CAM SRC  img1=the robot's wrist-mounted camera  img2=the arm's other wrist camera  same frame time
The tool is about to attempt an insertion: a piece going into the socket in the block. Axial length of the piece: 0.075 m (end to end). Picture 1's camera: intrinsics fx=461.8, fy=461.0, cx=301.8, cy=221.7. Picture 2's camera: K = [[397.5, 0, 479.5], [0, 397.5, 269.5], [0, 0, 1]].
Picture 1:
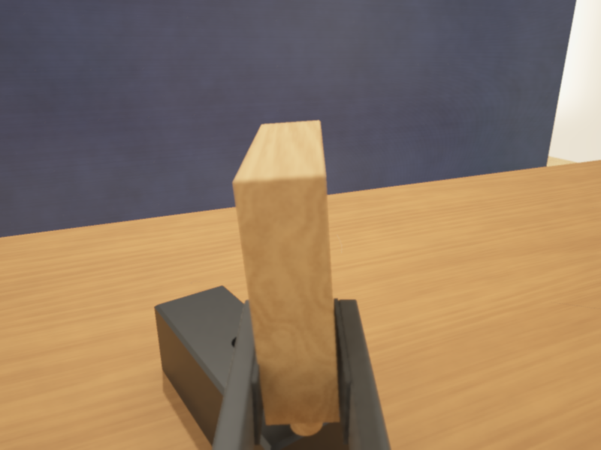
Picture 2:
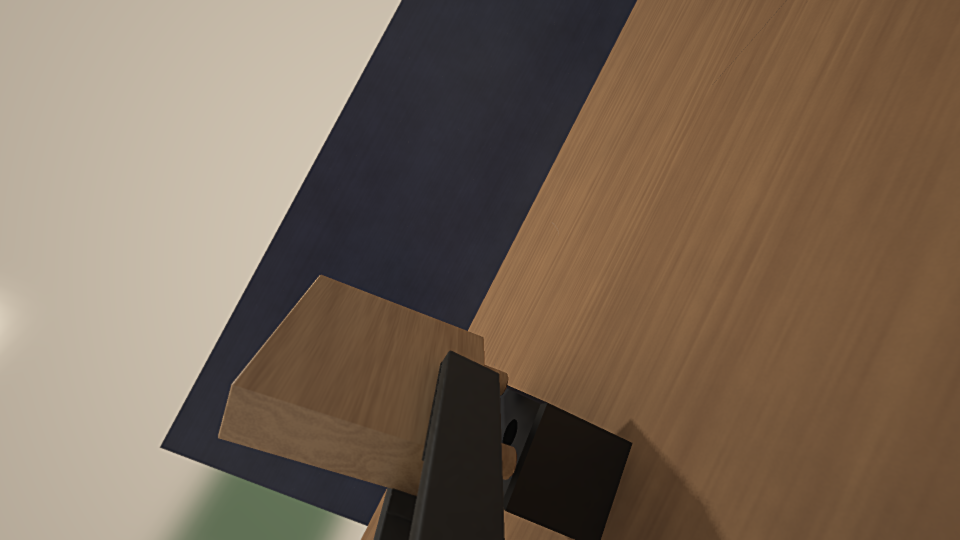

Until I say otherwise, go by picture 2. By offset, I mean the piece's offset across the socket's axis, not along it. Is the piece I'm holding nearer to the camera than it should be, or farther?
It's nearer than it should be.
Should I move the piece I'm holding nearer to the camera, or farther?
I should move it farther.
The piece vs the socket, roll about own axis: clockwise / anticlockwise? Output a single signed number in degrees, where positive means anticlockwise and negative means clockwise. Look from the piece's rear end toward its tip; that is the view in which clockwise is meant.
-36.0
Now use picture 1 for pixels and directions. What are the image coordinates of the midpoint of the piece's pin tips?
(306, 381)
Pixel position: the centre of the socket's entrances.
(268, 365)
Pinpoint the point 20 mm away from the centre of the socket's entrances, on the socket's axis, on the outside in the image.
(266, 313)
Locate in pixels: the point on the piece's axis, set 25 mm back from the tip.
(300, 314)
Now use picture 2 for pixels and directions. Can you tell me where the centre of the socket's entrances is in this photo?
(495, 422)
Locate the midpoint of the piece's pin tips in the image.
(506, 419)
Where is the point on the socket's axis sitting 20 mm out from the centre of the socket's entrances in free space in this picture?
(447, 400)
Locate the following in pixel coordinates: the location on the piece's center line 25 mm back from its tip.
(436, 395)
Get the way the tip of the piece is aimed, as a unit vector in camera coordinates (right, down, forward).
[0.91, 0.38, 0.19]
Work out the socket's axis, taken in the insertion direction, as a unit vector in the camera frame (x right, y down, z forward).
[0.87, 0.46, 0.17]
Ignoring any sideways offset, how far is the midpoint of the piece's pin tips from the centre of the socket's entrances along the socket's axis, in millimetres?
3 mm
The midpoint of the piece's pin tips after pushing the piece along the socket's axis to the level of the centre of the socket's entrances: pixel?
(515, 423)
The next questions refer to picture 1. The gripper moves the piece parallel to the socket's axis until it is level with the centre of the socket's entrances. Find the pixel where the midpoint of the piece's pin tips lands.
(306, 390)
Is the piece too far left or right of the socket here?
right
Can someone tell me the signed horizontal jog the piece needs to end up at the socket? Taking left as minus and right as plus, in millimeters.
-12 mm
